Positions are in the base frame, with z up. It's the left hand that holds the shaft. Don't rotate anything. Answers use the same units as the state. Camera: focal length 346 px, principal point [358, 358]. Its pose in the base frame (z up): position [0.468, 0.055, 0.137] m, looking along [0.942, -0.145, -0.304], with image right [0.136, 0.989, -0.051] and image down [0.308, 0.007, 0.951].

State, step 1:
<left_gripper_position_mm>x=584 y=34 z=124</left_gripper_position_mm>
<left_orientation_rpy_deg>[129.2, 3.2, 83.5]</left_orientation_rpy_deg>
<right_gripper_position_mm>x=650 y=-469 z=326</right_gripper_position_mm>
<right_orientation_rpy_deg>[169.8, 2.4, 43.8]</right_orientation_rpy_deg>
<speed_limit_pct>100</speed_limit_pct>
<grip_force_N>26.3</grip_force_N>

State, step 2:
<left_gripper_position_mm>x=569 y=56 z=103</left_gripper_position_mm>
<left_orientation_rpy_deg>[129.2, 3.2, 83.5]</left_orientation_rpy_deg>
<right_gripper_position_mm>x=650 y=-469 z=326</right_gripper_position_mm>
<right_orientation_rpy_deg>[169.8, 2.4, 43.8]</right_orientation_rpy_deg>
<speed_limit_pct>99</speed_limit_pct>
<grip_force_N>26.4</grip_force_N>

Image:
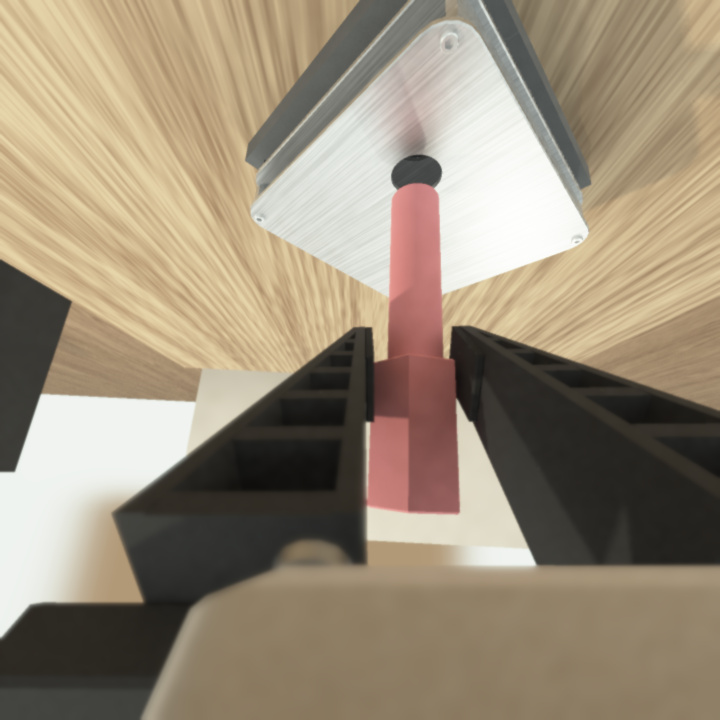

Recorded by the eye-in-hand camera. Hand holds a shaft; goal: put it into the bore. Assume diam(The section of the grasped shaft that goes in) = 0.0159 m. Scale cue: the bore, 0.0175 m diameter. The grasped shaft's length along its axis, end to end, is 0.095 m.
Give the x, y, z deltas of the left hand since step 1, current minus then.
x=-15 y=22 z=-21
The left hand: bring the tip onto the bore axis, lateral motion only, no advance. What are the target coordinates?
x=569 y=56 z=103
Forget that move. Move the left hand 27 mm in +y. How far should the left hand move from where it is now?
x=0 y=27 z=0
